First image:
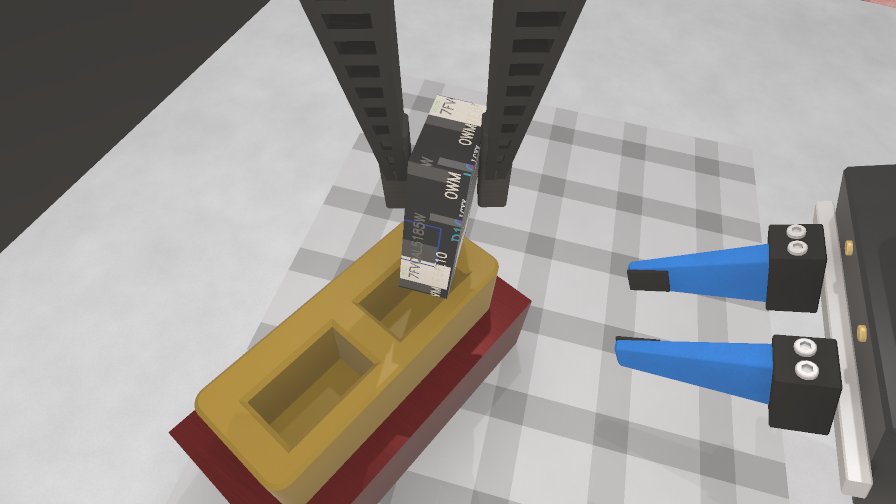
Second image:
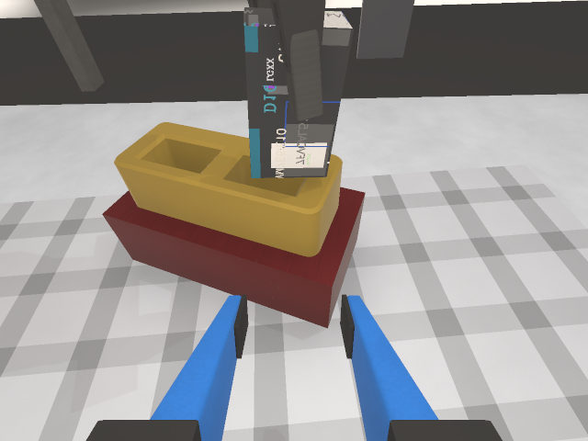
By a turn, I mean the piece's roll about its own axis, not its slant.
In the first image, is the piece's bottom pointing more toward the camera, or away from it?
away

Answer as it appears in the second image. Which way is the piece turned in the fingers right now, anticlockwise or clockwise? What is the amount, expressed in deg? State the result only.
clockwise, 14°
